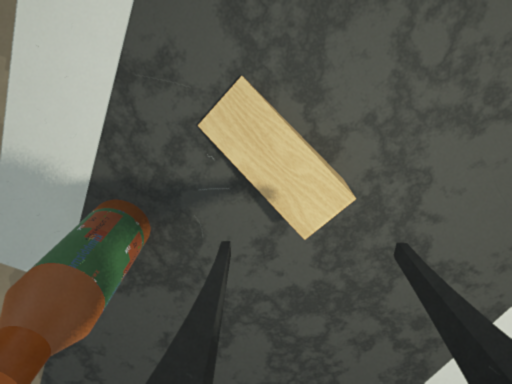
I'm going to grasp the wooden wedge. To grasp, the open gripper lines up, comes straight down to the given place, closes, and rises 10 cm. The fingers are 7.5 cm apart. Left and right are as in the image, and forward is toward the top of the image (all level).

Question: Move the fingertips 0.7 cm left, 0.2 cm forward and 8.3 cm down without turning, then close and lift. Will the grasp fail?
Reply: Yes.

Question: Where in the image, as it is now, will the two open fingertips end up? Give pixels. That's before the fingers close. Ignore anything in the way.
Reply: (231, 176) and (337, 177)
